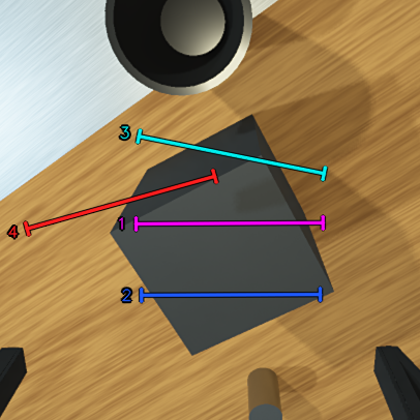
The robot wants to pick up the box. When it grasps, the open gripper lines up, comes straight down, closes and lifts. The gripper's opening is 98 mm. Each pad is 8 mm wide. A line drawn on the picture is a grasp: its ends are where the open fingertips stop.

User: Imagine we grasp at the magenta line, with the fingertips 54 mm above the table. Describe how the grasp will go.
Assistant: It's held firmly, and lifts cleanly.
